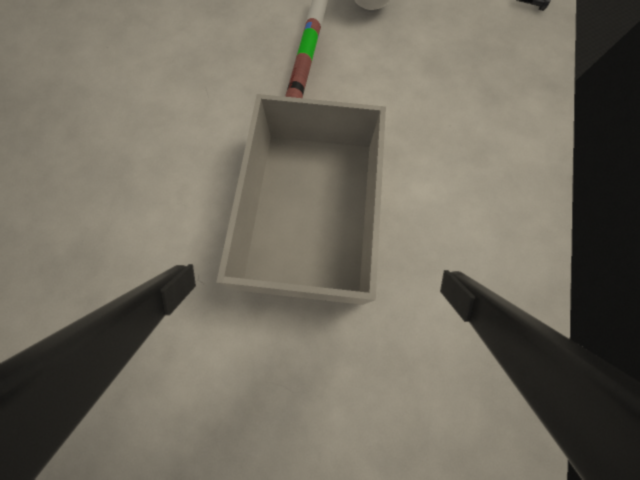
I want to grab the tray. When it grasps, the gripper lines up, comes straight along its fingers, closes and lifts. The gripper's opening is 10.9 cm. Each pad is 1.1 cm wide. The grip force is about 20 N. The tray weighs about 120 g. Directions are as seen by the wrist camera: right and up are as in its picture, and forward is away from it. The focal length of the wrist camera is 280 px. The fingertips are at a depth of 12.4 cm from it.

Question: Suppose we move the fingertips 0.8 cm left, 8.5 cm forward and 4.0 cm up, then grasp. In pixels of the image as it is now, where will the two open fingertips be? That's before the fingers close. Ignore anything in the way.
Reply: [235, 206] and [381, 210]

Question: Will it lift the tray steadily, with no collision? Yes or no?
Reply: Yes
